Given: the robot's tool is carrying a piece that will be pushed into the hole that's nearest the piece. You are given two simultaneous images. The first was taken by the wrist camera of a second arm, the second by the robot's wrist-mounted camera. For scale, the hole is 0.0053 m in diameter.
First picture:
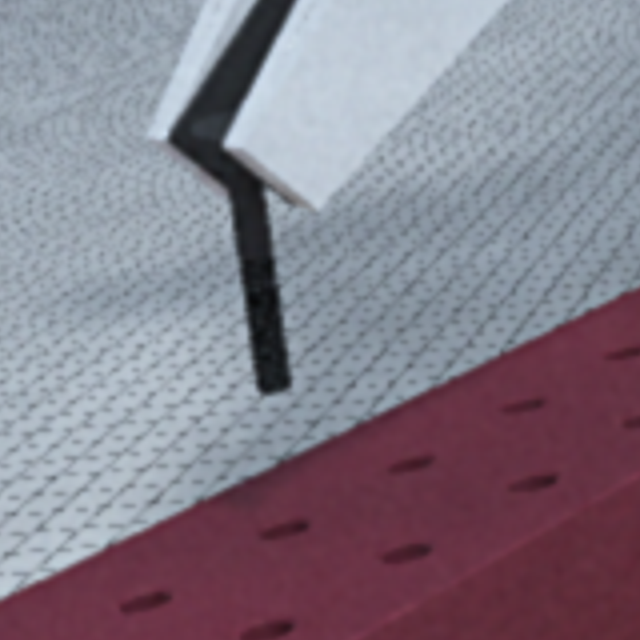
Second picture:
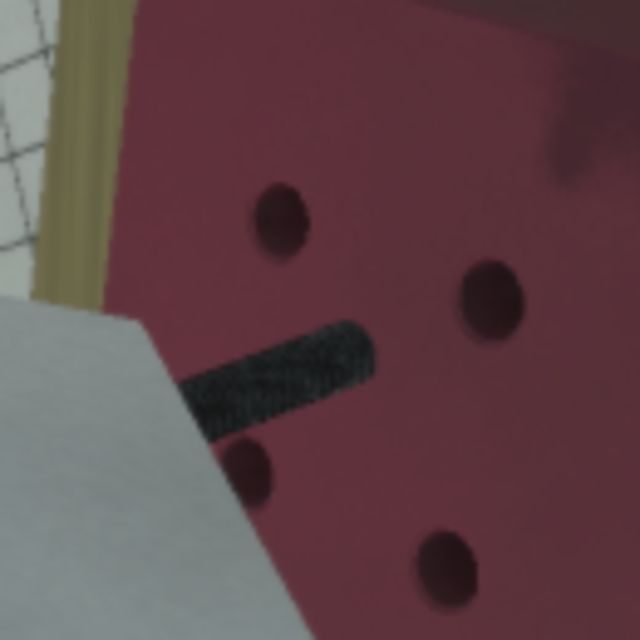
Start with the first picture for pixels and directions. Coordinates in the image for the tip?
[274, 387]
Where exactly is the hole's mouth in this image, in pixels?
[284, 527]
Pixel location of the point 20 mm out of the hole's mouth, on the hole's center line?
[245, 348]
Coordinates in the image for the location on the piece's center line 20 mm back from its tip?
[249, 210]
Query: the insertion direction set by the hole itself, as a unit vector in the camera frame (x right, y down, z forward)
[0.19, 0.97, 0.17]
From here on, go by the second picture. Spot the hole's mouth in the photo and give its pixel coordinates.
[487, 300]
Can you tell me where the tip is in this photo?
[355, 350]
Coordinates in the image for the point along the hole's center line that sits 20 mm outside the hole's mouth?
[268, 343]
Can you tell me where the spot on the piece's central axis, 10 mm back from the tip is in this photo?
[228, 399]
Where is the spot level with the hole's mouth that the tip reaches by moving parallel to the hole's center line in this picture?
[515, 317]
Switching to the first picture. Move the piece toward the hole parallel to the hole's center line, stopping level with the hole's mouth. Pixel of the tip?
[302, 519]
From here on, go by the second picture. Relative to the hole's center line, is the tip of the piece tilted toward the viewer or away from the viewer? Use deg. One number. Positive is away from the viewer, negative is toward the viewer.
-6
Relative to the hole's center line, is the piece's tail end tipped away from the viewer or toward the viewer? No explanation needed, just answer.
Away
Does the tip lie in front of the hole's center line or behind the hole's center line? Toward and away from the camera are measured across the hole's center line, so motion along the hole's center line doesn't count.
In front
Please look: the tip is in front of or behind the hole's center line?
In front
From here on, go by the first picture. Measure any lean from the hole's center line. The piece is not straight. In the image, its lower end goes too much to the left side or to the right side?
left
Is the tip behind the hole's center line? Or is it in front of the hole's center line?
Behind
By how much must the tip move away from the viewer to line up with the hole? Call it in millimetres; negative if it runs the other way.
-1.1
